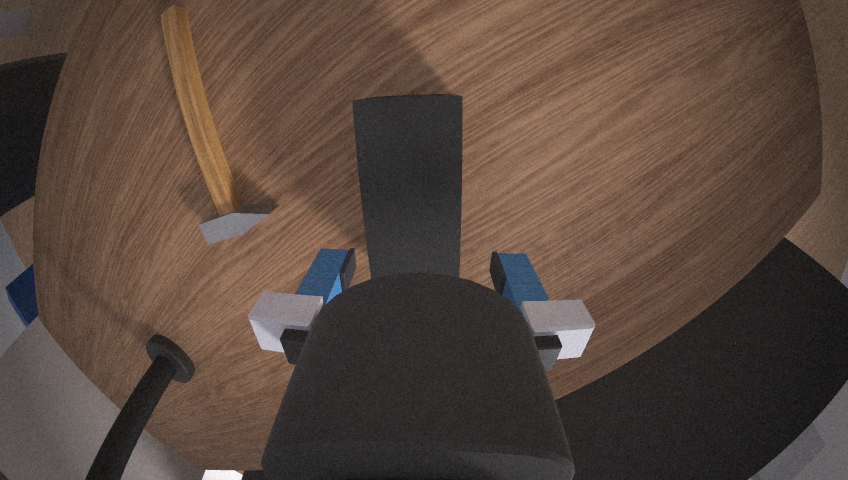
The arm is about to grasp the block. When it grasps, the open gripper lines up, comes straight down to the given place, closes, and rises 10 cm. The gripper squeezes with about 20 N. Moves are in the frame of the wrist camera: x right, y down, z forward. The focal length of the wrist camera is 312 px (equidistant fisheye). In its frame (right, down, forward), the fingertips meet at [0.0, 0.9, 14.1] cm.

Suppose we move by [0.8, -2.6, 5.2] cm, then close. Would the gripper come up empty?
Yes
